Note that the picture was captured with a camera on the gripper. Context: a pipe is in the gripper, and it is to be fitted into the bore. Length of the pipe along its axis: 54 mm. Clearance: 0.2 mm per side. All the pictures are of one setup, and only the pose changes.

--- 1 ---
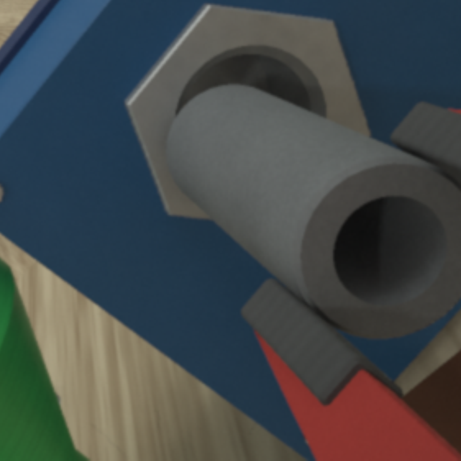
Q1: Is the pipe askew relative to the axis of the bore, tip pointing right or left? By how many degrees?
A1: 0°

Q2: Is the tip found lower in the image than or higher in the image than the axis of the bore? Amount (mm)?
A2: Lower, 5.1 mm

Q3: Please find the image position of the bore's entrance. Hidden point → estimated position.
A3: (250,120)

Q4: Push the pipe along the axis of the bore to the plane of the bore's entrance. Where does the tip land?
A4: (229,147)

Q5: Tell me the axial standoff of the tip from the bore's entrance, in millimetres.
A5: 0.7 mm

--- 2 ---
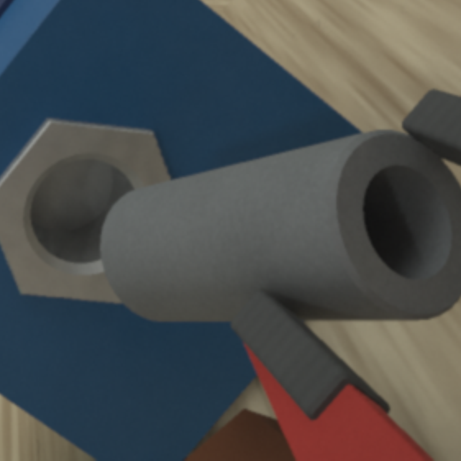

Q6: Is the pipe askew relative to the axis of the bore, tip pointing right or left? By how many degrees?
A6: Left, 16°

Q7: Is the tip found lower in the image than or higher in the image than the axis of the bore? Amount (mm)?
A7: Higher, 5.3 mm

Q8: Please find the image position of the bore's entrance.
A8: (86,214)

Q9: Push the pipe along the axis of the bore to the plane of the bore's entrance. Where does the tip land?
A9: (105,191)

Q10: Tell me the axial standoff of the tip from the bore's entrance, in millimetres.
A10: 34.4 mm

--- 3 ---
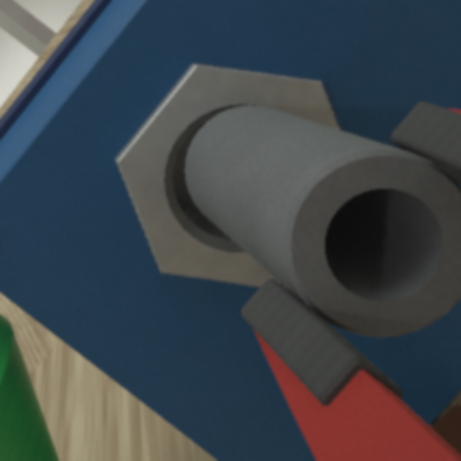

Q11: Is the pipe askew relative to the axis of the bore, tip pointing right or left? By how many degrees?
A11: Right, 1°

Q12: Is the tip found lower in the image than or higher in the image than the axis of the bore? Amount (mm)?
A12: Higher, 2.0 mm

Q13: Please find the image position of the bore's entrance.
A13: (241,179)

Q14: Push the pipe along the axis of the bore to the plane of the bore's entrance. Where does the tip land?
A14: (248,168)

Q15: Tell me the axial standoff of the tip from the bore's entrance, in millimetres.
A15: 1.0 mm

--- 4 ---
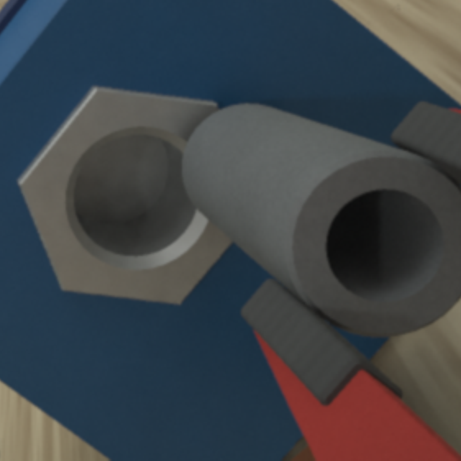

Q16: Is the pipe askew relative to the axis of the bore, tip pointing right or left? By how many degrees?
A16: Right, 4°

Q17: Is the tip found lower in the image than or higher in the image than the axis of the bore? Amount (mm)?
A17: Higher, 7.0 mm

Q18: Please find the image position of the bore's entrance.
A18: (139,199)

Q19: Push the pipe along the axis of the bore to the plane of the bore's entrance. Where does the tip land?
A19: (239,162)

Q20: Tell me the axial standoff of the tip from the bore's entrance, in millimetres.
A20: 3.8 mm
